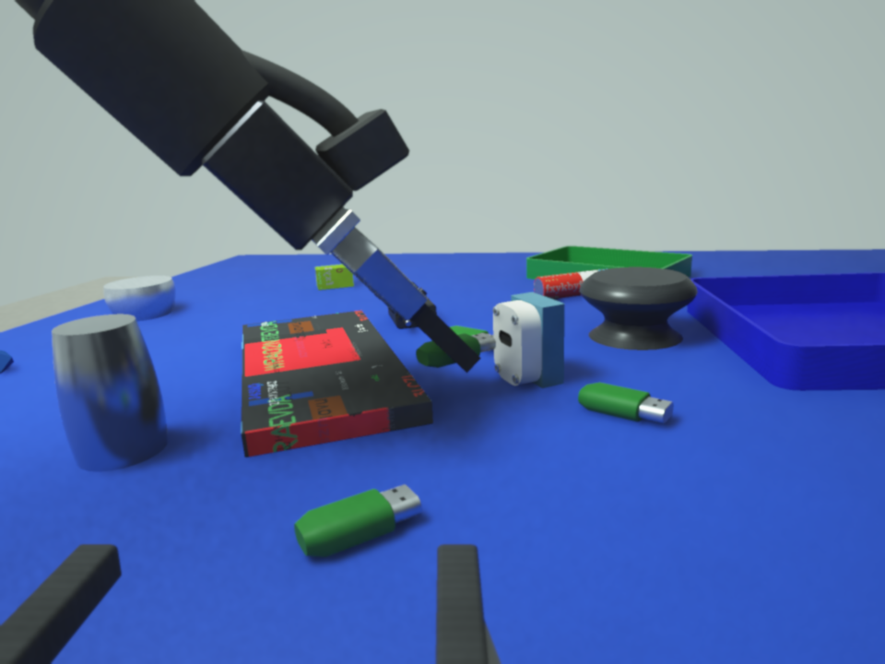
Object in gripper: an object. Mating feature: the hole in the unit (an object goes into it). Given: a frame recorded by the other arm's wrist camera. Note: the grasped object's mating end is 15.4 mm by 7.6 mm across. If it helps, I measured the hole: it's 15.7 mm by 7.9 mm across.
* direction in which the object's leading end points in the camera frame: [0.85, -0.19, 0.50]
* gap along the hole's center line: 9.3 mm
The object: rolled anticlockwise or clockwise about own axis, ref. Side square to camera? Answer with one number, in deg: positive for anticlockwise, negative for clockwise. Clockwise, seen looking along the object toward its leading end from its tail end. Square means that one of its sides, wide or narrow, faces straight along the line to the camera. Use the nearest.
-22
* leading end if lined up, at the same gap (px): [490, 341]
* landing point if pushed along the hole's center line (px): [502, 338]
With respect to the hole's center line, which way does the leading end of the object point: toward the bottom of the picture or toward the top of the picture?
up
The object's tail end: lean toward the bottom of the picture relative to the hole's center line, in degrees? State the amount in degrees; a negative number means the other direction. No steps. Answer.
+3
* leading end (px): [488, 341]
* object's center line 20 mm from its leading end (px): [459, 348]
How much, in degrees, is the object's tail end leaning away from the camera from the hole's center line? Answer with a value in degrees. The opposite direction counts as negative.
-8
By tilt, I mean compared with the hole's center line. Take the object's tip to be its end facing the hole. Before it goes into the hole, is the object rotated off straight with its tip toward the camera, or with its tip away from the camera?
It's rotated with its tip away from the camera.
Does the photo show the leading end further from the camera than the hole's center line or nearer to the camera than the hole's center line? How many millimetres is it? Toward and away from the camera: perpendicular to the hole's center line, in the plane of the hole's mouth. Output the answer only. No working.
3.4 mm further
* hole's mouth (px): [505, 338]
